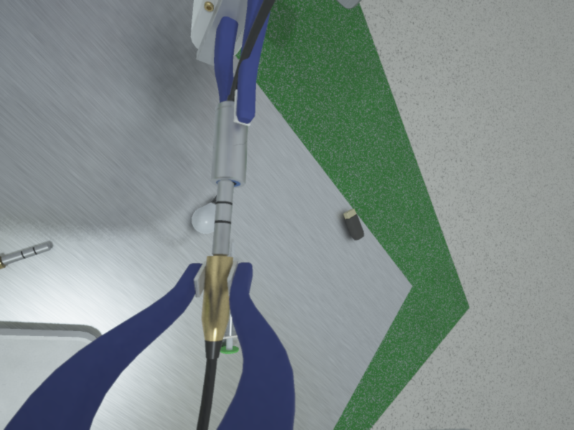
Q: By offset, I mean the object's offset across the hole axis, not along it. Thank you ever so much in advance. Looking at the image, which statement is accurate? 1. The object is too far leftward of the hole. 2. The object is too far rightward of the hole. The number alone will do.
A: 1

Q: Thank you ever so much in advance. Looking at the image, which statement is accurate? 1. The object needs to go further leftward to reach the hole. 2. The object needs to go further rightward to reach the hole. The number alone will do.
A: 2

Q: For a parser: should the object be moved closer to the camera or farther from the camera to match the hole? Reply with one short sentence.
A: It should be moved farther from the camera.
